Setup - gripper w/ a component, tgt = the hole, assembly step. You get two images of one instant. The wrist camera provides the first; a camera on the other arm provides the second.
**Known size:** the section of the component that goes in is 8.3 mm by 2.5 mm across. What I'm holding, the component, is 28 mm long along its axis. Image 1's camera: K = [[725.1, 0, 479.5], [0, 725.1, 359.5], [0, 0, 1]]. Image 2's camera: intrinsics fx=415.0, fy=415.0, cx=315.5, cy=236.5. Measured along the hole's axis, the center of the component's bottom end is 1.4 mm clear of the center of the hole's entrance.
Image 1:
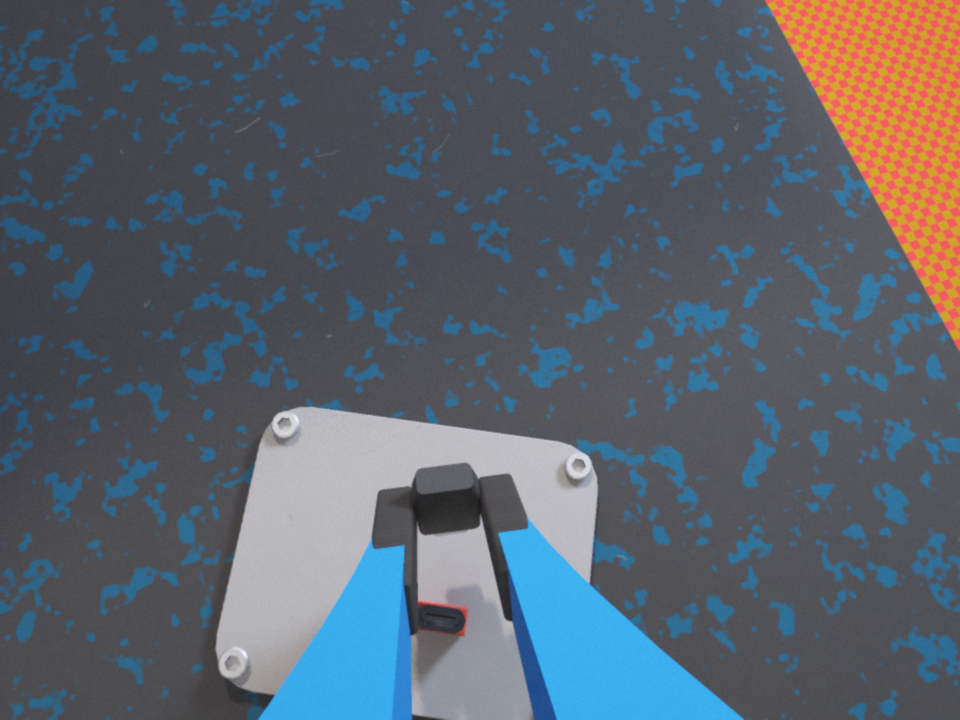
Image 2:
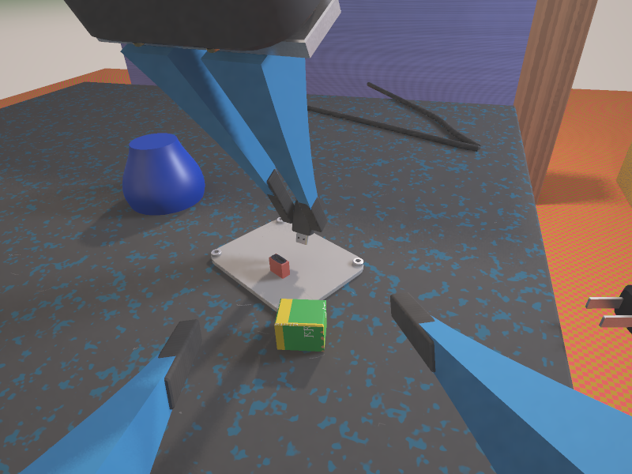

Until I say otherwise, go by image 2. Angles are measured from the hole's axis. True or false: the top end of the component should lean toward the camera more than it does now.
True
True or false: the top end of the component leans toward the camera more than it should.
False
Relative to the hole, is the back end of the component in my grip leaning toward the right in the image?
Yes
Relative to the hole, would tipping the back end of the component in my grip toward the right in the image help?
No
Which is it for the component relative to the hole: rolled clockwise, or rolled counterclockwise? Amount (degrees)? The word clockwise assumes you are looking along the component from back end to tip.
counterclockwise, 15°
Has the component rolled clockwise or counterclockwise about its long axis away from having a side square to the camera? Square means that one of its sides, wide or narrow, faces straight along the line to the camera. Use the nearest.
clockwise
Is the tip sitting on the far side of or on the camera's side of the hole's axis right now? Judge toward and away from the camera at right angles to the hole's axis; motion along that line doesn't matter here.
far side
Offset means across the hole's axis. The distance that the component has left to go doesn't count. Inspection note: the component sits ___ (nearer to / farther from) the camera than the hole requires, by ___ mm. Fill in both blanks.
Farther from, 12 mm
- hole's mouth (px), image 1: (440, 618)
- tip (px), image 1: (450, 529)
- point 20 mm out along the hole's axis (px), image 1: (437, 625)
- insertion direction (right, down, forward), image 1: [-0.03, 0.28, 0.96]
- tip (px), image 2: (301, 243)
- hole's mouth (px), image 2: (278, 258)
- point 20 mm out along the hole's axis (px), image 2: (275, 229)
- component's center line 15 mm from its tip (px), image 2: (304, 219)
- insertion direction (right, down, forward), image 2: [0.03, 0.83, 0.55]
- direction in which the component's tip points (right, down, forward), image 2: [-0.11, 0.94, 0.33]
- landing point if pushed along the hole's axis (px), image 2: (301, 245)
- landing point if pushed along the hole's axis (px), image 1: (450, 529)
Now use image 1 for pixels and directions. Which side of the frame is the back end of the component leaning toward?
Left
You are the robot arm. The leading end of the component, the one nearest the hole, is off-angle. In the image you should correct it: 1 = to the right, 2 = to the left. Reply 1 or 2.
2
